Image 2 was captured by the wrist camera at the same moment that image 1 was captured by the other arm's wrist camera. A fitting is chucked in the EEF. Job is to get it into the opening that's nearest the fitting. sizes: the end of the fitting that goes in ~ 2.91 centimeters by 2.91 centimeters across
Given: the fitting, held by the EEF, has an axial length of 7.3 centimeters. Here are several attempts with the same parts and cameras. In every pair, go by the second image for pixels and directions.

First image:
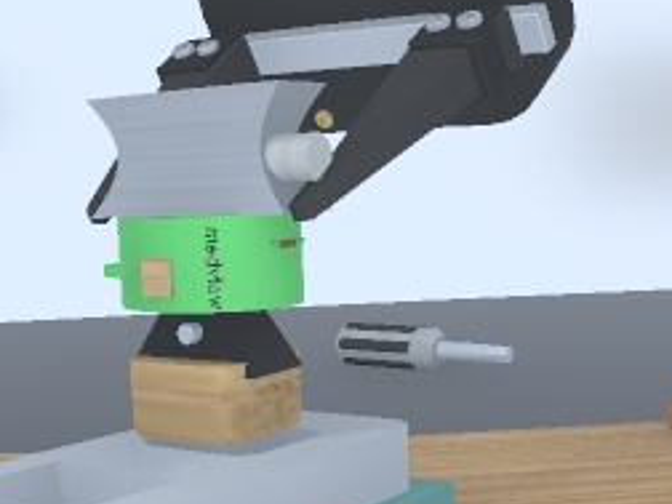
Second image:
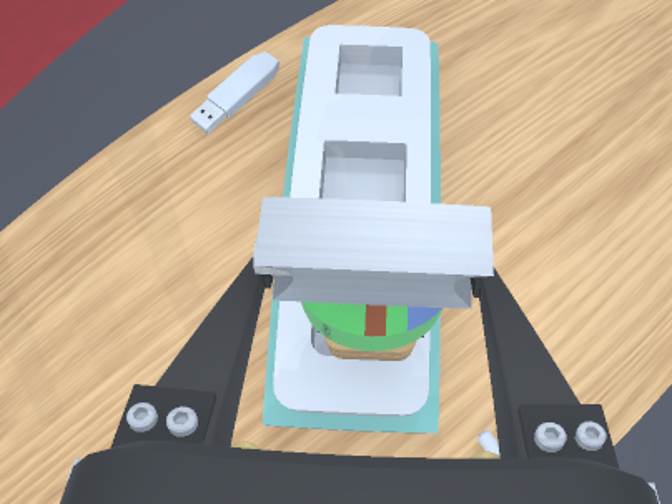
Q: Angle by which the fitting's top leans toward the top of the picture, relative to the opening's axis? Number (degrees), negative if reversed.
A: 2

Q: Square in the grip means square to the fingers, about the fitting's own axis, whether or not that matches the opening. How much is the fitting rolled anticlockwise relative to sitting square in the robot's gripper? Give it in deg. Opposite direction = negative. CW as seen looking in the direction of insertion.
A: 0

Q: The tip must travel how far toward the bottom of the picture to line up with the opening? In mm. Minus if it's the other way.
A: -2.1
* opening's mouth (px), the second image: (356, 313)
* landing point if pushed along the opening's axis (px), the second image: (371, 320)

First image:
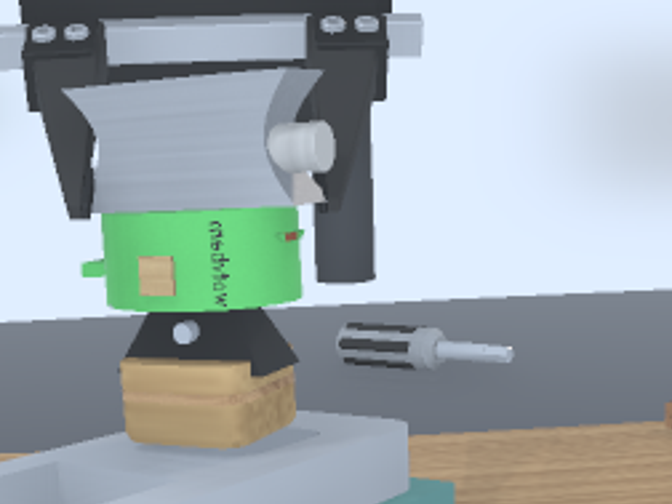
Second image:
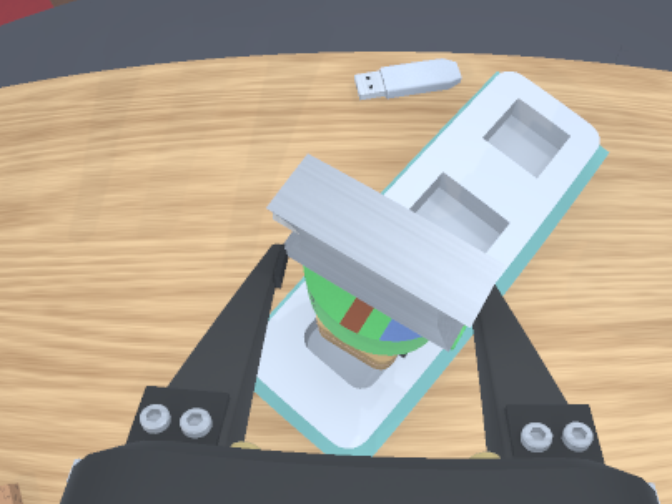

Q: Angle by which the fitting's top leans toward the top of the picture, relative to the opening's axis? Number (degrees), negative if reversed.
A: 2

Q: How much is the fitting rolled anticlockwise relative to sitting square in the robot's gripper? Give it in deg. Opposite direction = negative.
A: -29

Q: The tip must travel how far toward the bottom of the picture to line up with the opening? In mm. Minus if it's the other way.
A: 5.0
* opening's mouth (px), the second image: (358, 334)
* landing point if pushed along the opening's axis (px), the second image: (370, 320)

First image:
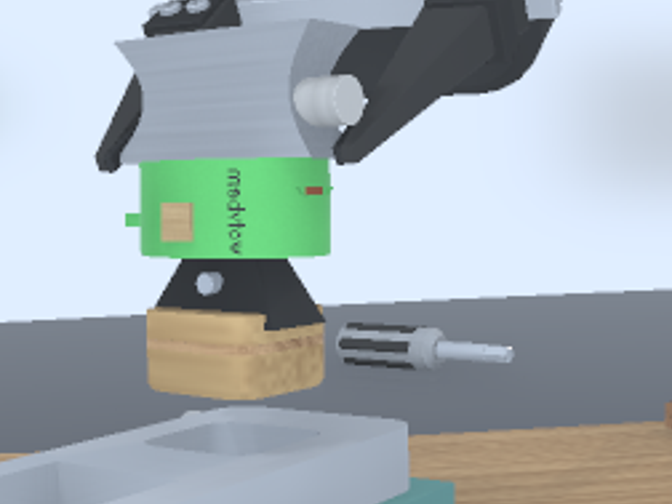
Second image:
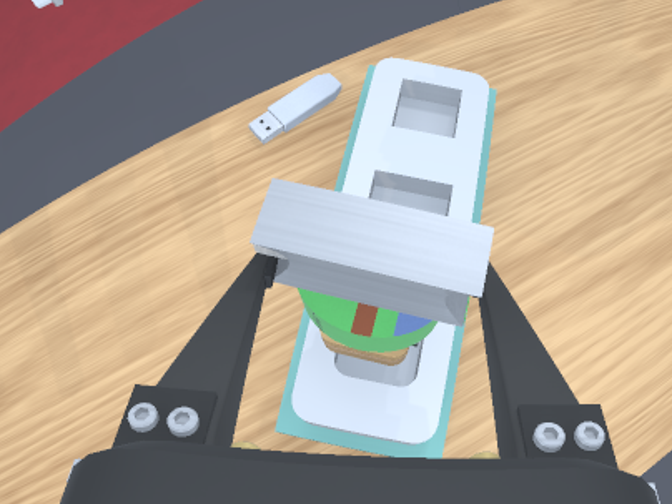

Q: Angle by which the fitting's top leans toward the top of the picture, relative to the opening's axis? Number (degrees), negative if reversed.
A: 0

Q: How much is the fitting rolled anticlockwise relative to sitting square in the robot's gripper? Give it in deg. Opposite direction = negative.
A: -12

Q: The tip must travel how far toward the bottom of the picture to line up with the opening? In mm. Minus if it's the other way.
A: 4.8
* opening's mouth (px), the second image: (381, 341)
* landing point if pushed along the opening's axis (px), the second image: (370, 327)

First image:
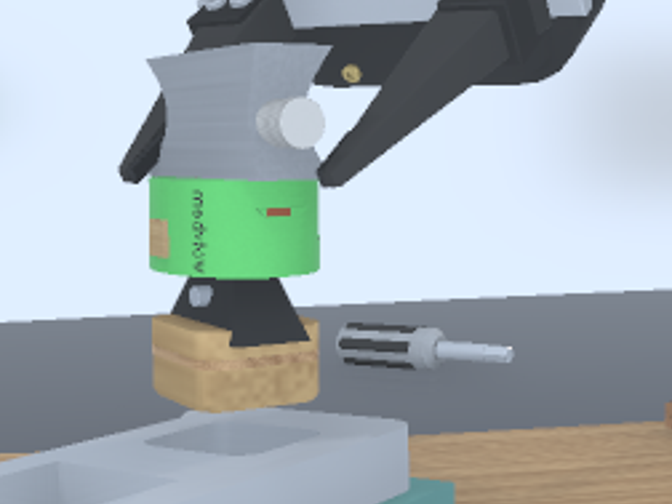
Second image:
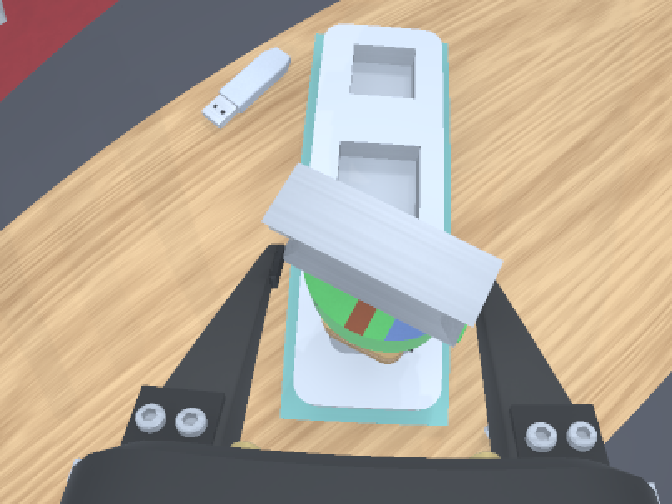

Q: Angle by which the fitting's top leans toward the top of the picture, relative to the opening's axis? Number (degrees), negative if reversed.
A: 2

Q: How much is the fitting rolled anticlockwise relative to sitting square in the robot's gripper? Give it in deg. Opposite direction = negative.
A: -25

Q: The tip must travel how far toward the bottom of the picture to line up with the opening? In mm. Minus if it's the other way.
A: -2.1
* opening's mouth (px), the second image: (372, 313)
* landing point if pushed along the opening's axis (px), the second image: (374, 318)
